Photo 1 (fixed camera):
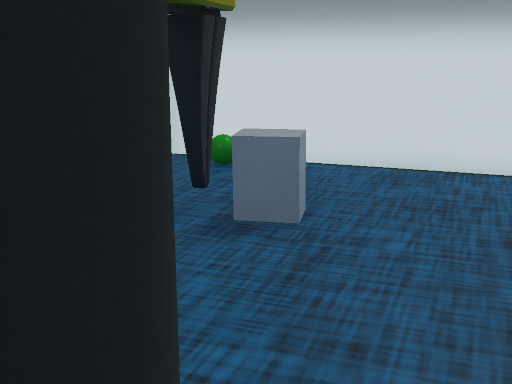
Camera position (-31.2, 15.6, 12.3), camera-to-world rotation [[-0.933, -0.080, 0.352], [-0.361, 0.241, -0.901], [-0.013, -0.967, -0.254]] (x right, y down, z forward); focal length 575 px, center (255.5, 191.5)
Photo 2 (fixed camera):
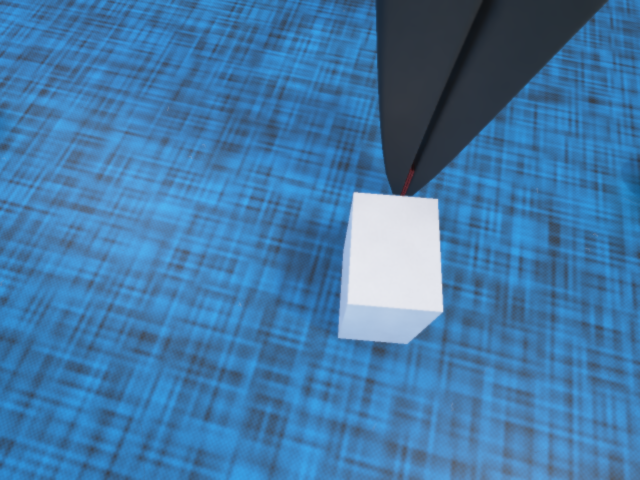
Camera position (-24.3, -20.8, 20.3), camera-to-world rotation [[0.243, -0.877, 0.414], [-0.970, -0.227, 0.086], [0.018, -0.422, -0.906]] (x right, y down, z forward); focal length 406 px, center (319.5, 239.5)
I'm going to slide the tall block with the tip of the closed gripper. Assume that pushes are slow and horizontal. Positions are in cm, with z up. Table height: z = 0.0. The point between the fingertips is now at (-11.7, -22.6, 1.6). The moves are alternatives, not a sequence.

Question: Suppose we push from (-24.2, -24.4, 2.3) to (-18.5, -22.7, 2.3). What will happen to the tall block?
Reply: It slides along with almost no turn.

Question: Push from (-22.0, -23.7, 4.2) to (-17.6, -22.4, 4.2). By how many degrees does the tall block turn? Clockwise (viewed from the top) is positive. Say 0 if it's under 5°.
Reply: 0

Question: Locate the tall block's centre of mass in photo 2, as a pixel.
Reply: (382, 275)

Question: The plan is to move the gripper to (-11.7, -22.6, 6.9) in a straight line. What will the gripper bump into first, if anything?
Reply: Nothing

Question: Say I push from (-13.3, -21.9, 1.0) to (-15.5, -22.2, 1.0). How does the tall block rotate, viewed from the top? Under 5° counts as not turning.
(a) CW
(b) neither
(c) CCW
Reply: b

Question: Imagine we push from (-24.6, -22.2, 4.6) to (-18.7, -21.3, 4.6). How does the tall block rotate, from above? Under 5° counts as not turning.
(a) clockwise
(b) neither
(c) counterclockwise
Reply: a

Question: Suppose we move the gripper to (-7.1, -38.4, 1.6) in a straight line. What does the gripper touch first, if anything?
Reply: The ball

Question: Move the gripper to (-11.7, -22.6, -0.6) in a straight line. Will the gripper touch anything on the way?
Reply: Yes

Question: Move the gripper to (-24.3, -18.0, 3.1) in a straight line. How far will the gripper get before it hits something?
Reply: About 3.0 cm
